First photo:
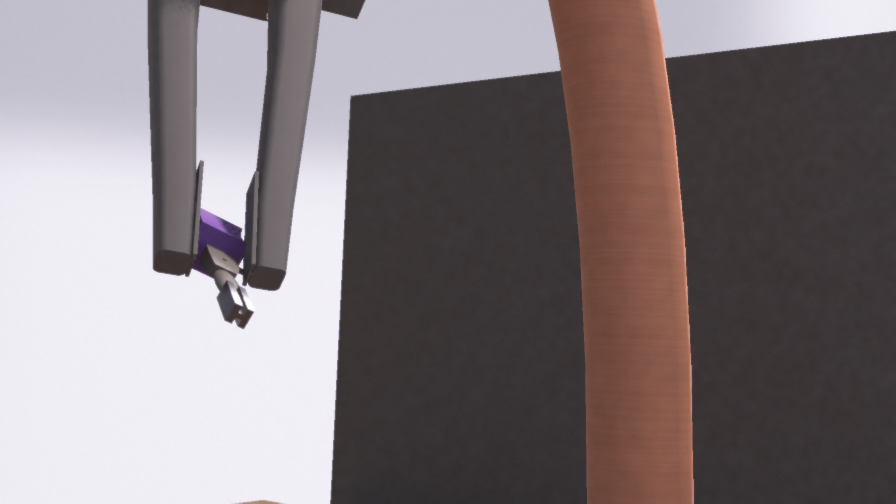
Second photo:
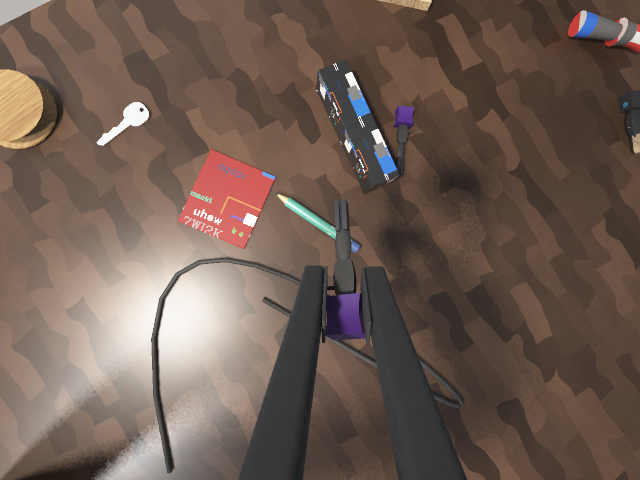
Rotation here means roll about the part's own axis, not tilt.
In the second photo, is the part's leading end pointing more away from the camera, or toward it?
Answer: Away
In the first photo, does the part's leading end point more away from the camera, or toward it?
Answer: Toward
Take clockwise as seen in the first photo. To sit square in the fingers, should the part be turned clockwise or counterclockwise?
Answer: Counterclockwise
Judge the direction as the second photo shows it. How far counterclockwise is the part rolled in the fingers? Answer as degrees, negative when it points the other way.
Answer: +17
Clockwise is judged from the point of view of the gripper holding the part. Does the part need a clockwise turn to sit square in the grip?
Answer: Yes
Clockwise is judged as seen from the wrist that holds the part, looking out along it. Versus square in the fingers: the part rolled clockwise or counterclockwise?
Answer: Counterclockwise
